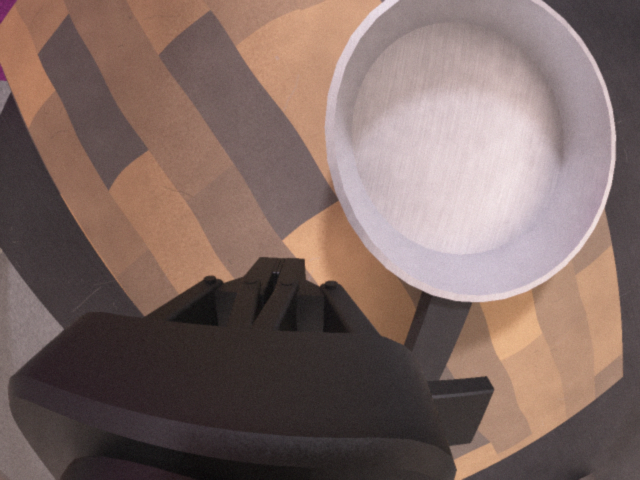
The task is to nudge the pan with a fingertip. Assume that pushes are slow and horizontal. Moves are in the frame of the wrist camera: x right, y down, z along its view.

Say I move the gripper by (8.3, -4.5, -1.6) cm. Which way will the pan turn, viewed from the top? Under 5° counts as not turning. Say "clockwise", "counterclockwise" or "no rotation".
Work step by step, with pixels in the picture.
The push goes from (282, 278) to (472, 175).
In the picture, it goes mostly right.
The center of mass is at (473, 162). Projected to the push's height, it's at (489, 165).
The push's line passes through the center of mass.
Pushing right, through the center of mass, slides it with almost no turn.
Answer: no rotation

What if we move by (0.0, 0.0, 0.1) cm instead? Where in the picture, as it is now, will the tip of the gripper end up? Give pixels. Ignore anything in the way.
(282, 278)

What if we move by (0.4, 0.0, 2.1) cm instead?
(295, 274)

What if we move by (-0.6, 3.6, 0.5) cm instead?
(272, 351)
